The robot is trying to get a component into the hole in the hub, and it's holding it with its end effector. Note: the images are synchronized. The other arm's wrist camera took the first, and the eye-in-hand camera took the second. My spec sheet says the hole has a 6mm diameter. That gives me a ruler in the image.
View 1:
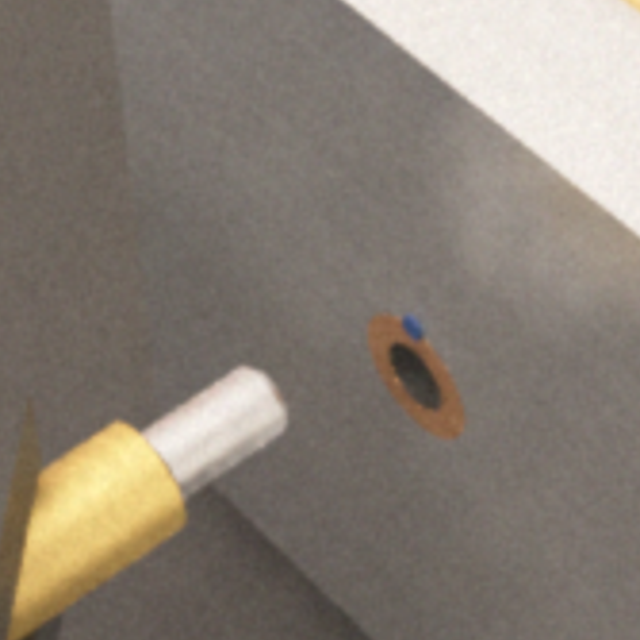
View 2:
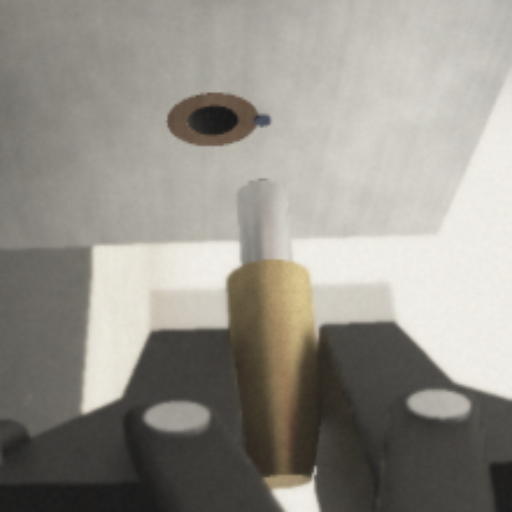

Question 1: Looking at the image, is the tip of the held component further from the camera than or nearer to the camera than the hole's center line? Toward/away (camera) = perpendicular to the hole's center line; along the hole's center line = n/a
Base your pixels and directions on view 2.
nearer
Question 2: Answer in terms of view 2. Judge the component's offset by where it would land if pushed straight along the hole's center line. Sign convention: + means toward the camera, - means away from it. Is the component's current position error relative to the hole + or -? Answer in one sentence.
The error is +.
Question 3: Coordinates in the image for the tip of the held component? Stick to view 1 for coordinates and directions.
x=269, y=394
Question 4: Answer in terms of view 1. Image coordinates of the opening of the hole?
x=415, y=376
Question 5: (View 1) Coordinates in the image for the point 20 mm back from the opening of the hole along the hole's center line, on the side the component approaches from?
x=204, y=524
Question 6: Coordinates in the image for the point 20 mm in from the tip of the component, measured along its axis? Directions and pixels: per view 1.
x=44, y=545
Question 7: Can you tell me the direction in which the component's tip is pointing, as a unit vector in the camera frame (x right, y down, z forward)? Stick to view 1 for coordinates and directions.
[0.78, -0.49, 0.38]
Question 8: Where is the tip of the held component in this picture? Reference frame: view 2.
x=261, y=188
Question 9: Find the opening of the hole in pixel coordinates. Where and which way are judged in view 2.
x=212, y=120
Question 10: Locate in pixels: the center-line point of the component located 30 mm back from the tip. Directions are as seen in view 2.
x=281, y=458
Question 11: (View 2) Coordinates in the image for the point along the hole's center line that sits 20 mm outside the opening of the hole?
x=221, y=273
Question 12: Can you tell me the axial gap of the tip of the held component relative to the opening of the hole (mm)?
11.3 mm
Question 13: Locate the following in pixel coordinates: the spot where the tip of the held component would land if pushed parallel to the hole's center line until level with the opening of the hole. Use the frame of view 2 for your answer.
x=253, y=104
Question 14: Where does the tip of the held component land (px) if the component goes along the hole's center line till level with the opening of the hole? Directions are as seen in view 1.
x=388, y=312
